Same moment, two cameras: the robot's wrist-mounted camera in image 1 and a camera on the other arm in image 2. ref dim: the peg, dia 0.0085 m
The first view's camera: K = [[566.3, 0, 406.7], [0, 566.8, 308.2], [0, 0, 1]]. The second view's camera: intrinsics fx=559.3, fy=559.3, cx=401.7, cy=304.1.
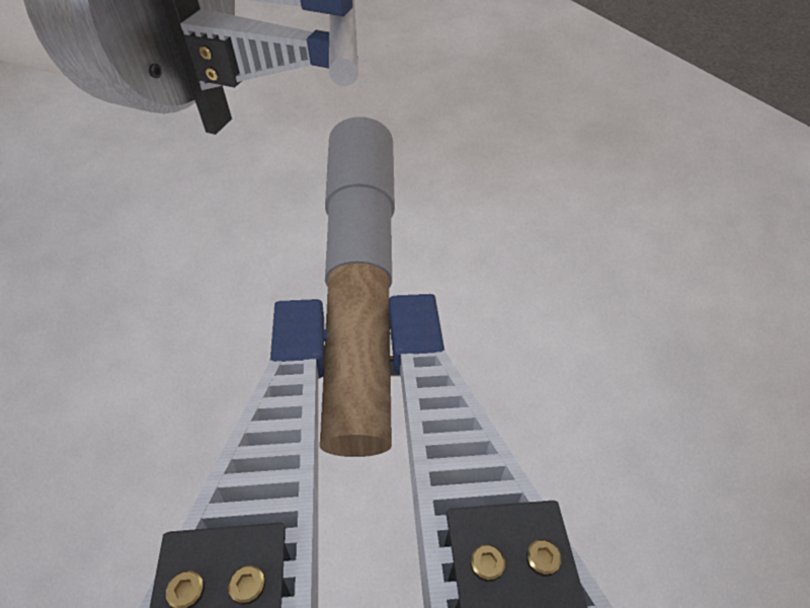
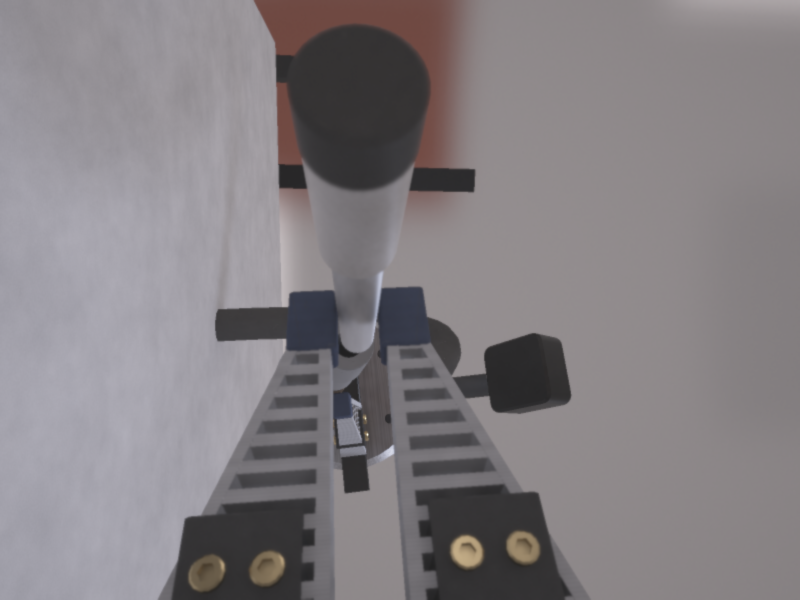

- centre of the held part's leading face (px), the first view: [361, 141]
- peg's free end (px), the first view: [343, 72]
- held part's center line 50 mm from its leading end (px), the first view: [358, 305]
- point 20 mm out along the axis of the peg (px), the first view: [344, 111]
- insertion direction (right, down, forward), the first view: [-0.08, -0.78, 0.63]
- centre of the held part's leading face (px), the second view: [348, 344]
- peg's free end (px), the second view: [357, 336]
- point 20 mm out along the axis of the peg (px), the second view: [357, 350]
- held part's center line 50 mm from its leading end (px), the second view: [333, 374]
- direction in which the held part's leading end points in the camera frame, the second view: [0.21, -0.31, -0.93]
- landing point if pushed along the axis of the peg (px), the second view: [346, 322]
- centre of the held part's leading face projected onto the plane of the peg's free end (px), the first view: [358, 80]
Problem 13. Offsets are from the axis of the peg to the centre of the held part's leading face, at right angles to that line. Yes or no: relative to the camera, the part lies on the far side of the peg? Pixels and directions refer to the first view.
Yes
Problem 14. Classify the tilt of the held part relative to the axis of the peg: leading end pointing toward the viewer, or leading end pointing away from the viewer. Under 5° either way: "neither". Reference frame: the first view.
toward
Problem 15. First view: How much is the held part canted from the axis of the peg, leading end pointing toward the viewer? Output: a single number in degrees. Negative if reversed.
8
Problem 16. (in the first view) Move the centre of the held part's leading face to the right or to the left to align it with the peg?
left
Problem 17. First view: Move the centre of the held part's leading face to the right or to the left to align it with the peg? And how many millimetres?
left, 4 mm
